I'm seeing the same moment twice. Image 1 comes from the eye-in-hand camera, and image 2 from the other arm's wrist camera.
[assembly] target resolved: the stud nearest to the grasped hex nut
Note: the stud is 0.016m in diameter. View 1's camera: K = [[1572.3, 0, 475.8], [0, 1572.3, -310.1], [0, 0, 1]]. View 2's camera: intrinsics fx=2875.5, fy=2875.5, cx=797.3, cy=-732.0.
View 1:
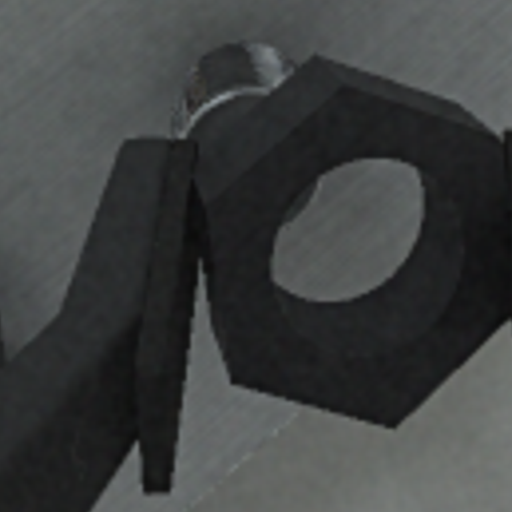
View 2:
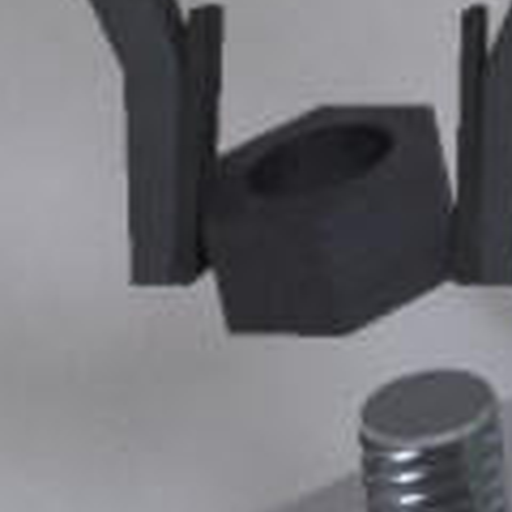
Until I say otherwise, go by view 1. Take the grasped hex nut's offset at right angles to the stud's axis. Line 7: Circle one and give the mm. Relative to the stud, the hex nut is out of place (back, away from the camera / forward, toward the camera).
Back, away from the camera, 2 mm
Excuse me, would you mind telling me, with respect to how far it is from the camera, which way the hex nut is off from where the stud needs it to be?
Too far from the camera
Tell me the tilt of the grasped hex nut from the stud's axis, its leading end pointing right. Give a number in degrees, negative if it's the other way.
-6
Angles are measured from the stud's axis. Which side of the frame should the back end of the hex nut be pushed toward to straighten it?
Left
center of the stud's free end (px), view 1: (250,165)
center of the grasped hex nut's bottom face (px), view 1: (337,210)
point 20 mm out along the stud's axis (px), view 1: (259,228)
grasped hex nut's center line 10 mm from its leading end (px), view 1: (360,244)
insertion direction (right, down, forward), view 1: [-0.18, 0.02, 0.98]
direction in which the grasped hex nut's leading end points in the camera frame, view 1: [-0.29, 0.03, 0.96]
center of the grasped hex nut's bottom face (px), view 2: (346,273)
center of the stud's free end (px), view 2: (427,403)
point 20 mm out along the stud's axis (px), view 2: (408,233)
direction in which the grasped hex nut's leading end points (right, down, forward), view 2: [0.19, 0.97, 0.15]
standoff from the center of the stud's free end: 16 mm
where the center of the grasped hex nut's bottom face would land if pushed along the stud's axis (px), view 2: (361,408)
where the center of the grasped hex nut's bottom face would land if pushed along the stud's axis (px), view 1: (322,163)
